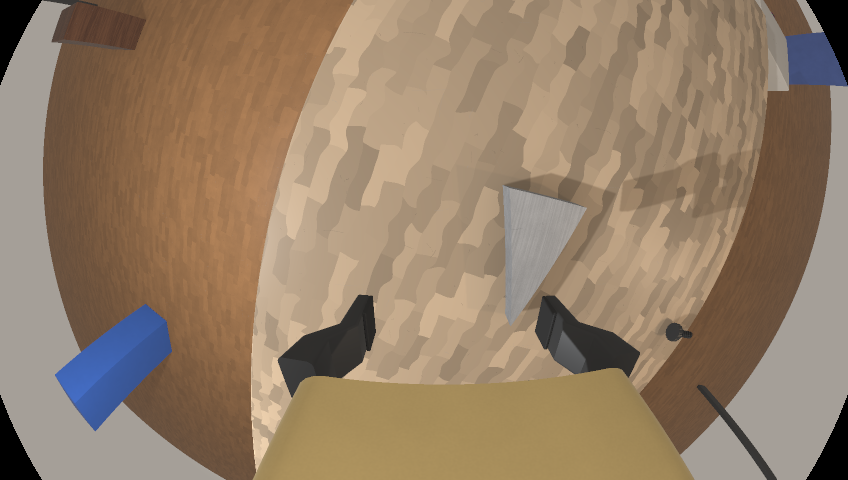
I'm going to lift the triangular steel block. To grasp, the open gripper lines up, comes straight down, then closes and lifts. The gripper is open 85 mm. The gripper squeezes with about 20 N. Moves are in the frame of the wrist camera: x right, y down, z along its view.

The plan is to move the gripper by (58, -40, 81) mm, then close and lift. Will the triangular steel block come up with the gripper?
No
